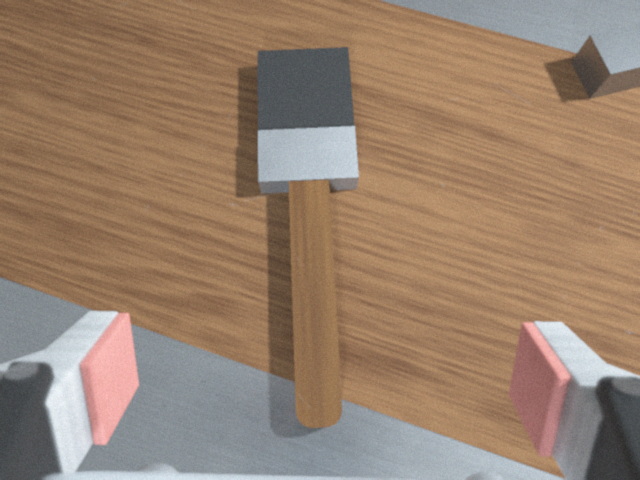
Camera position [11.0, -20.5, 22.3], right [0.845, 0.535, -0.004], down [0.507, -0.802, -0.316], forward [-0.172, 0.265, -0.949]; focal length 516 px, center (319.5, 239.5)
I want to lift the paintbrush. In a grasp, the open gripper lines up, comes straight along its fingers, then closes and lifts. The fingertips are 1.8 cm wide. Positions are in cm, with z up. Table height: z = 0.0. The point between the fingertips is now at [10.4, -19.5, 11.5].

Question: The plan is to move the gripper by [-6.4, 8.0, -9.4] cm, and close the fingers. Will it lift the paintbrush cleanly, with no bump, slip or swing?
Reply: No

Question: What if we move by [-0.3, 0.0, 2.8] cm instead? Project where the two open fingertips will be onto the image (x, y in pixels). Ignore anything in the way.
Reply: [58, 319] and [561, 331]

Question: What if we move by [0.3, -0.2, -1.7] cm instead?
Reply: [165, 371] and [497, 379]

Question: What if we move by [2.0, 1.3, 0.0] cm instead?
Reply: [249, 347] and [629, 356]

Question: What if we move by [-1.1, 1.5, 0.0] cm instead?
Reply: [136, 263] and [495, 271]

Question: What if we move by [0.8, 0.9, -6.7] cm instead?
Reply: [241, 362] and [477, 368]

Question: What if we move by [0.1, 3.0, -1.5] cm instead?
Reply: [234, 256] and [550, 263]

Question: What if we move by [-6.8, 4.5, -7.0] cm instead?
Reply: [133, 172] and [338, 176]

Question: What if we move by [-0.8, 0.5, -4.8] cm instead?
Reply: [180, 339] and [440, 346]
